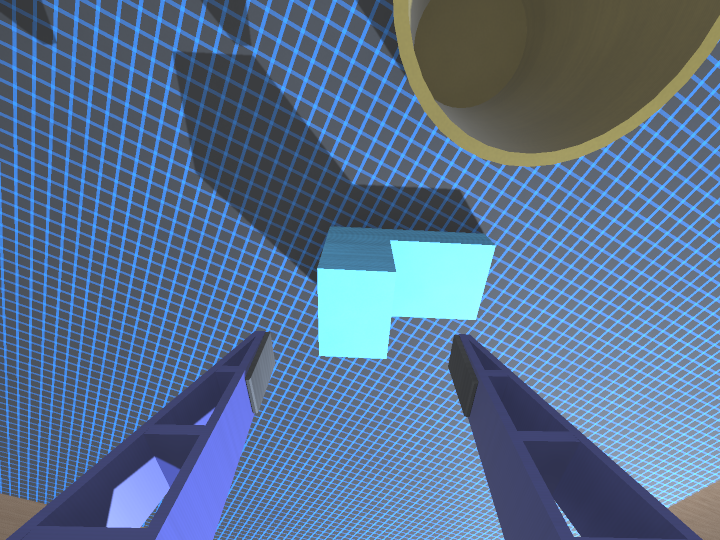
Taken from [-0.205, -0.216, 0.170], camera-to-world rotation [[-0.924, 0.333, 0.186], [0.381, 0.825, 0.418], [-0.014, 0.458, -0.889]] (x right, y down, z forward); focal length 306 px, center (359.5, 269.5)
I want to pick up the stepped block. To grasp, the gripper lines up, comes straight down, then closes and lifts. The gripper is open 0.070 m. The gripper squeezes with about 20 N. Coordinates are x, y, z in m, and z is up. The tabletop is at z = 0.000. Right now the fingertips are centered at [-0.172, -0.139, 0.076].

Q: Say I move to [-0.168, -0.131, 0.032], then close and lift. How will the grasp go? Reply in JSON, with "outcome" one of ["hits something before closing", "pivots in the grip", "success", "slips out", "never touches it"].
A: {"outcome": "success"}

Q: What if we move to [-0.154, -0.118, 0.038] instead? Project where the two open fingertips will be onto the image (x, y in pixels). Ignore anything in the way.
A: [282, 337] and [410, 339]

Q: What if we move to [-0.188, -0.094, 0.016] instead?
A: [357, 326] and [470, 328]
